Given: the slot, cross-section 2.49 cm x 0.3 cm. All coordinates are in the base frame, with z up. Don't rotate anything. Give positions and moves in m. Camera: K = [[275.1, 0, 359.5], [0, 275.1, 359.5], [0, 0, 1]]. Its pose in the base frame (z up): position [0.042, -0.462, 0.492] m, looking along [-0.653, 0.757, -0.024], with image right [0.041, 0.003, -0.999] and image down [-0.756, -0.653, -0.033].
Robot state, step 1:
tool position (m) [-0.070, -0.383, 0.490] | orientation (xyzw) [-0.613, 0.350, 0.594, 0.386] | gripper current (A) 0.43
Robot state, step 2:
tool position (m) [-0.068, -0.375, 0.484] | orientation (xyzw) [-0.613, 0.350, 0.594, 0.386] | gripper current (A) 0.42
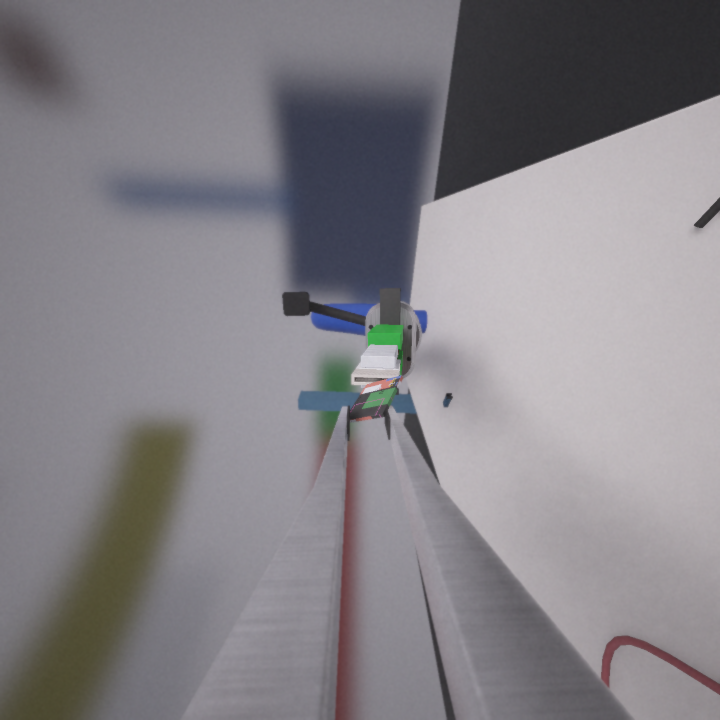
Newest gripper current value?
0.42 A

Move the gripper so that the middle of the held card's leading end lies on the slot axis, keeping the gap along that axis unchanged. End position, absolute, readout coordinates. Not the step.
[-0.072, -0.375, 0.491]

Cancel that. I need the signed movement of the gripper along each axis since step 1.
[0.002, 0.008, -0.006]
